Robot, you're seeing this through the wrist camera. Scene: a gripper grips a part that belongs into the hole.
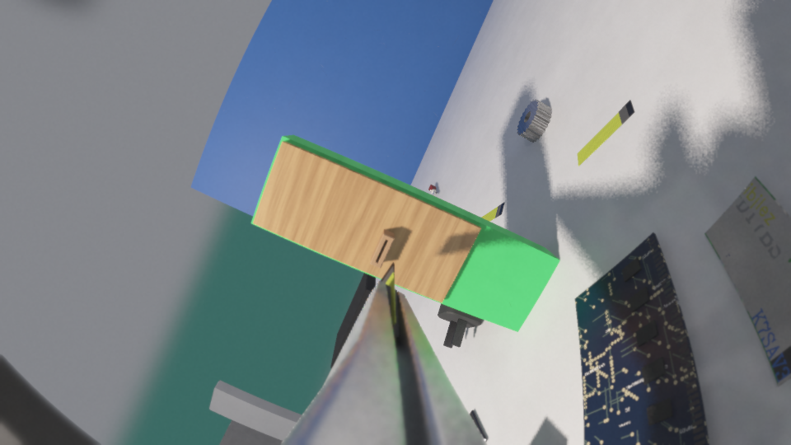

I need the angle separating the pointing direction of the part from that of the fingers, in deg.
0°
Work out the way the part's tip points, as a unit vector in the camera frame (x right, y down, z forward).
[-0.01, -0.25, 0.97]
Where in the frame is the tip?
(386, 273)
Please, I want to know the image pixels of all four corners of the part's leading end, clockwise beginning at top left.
(393, 262), (394, 262), (380, 283), (378, 282)
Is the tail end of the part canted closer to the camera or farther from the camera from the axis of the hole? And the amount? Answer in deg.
0°
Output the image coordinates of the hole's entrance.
(382, 251)
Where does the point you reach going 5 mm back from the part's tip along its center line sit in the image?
(386, 277)
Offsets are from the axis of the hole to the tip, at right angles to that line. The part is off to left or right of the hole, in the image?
Right
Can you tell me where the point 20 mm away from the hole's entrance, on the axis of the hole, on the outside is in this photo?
(380, 268)
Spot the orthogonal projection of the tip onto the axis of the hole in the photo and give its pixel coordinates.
(381, 263)
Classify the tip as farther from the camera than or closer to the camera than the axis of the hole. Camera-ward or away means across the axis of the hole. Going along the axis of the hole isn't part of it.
Farther
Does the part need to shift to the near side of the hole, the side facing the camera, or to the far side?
near
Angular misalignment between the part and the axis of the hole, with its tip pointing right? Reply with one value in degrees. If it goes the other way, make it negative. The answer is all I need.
0
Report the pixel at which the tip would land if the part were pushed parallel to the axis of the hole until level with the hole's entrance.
(386, 260)
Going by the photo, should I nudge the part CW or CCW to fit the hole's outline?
Nudge it 8° CCW.
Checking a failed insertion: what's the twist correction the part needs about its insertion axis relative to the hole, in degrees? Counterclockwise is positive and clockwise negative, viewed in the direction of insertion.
8°
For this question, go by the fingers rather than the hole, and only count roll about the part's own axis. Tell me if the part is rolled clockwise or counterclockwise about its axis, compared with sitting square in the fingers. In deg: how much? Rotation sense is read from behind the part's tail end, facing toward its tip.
0°
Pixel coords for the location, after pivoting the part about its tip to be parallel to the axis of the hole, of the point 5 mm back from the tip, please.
(386, 277)
